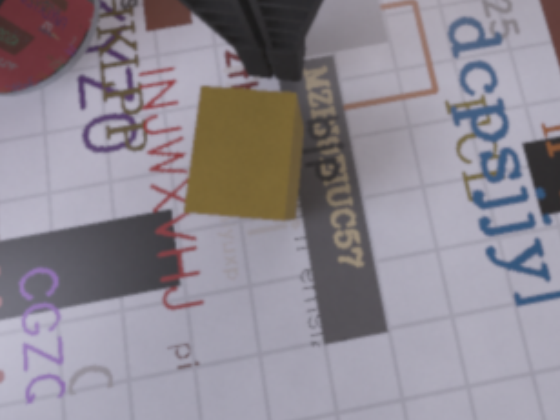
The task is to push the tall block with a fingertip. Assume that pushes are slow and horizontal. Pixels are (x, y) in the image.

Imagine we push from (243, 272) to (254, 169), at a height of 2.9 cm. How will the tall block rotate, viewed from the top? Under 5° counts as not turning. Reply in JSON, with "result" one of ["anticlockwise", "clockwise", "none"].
{"result": "none"}
